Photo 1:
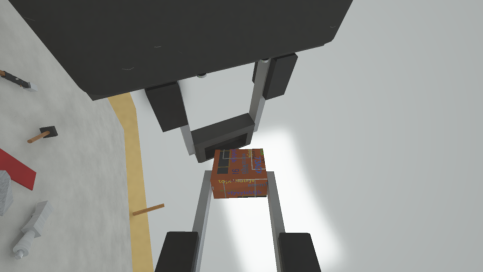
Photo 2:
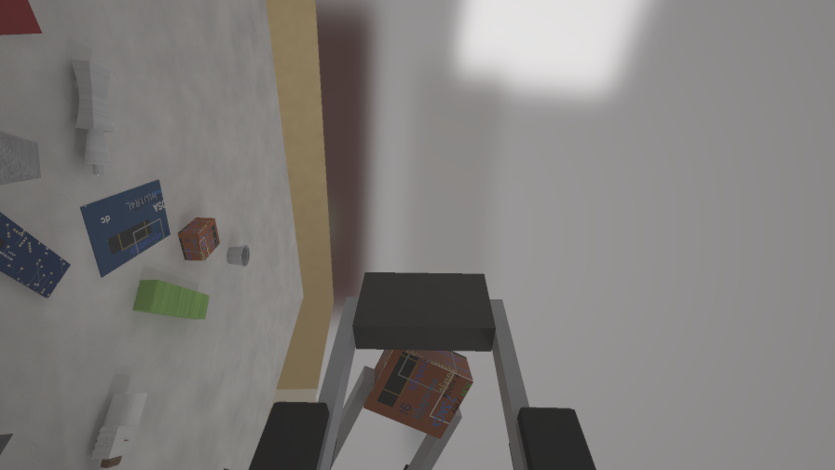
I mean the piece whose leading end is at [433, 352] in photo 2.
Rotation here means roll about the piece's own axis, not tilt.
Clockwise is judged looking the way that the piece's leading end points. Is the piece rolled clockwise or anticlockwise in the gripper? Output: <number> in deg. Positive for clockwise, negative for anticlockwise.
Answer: -3
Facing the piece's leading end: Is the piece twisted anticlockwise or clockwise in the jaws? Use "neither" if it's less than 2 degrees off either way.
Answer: clockwise
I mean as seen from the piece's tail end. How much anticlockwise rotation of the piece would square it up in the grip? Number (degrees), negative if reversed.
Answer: -3
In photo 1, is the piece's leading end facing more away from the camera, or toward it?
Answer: away
